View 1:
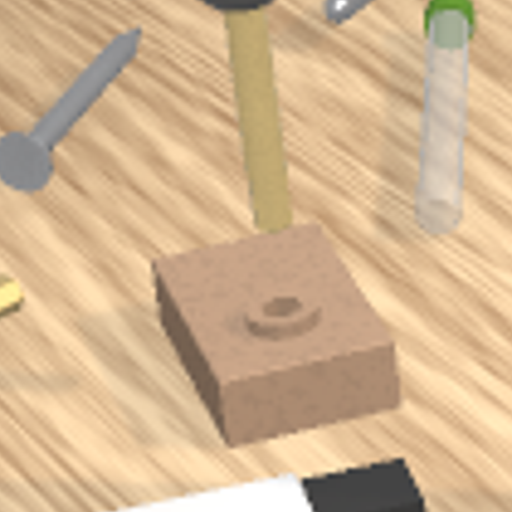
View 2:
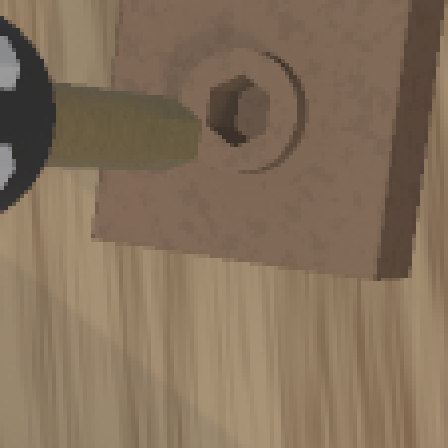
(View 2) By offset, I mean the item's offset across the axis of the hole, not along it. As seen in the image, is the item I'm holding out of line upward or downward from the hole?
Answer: downward
